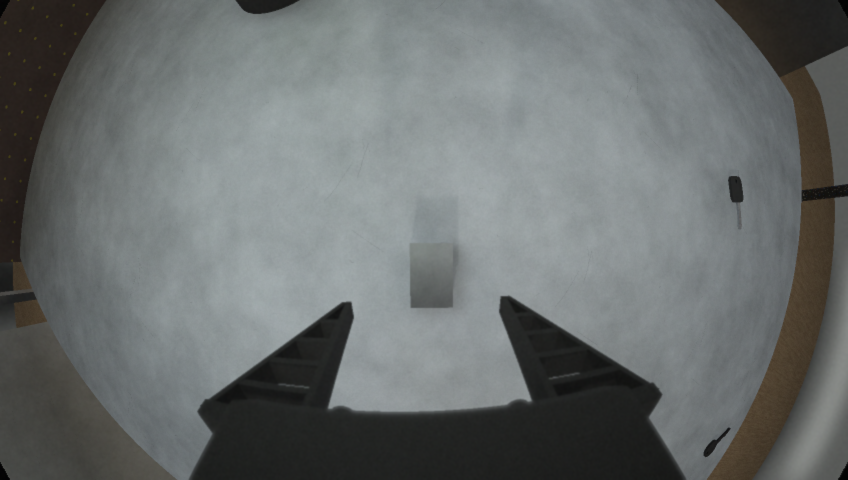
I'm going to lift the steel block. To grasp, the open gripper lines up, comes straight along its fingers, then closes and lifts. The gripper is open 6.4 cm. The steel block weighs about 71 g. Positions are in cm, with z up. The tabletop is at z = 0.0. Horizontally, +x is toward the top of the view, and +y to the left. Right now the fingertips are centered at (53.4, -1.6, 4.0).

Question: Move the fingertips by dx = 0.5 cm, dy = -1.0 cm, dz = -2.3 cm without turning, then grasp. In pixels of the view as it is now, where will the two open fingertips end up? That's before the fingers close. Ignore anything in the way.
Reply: (381, 289) and (506, 284)

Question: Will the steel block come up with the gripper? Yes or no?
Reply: No
